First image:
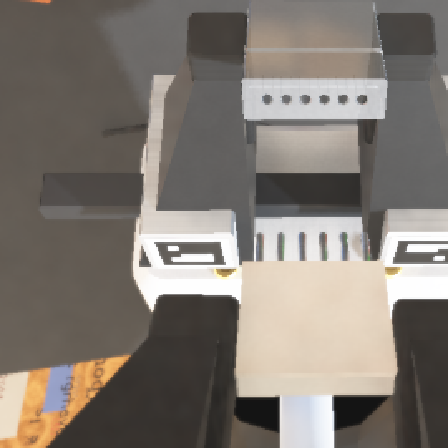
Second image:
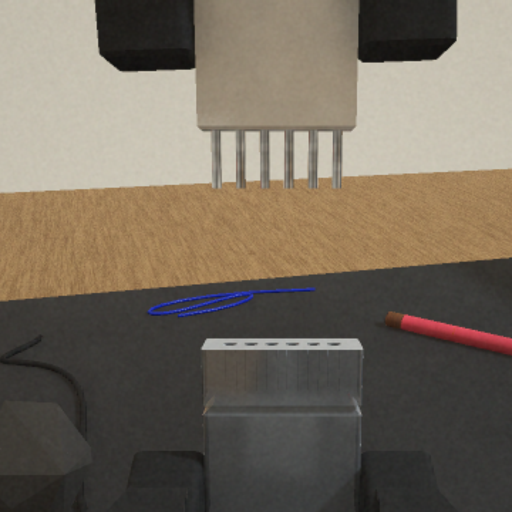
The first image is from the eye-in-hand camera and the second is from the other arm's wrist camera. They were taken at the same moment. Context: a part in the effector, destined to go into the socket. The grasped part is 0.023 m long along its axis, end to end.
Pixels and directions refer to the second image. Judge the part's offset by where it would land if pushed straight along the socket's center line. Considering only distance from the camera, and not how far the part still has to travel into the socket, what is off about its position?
It is too close to the camera
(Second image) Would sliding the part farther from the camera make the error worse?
No
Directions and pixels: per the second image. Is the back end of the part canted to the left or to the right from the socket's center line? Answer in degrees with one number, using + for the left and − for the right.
0.0
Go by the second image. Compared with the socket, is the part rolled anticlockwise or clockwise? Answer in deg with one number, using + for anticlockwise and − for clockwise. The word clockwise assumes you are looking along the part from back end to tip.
0.0
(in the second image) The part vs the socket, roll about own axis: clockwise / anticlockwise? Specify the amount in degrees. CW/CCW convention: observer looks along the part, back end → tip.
0.0 degrees
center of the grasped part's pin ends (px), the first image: (312, 235)
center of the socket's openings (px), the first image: (314, 99)
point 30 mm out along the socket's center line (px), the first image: (320, 255)
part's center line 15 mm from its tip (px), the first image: (314, 329)
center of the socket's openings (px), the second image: (282, 343)
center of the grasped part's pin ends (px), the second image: (276, 188)
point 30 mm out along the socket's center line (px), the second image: (282, 85)
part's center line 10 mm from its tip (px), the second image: (276, 89)
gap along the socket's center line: 18.6 mm
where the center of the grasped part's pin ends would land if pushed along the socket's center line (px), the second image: (277, 358)
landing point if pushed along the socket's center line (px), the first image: (309, 145)
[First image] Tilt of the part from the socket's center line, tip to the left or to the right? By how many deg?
0.0 degrees
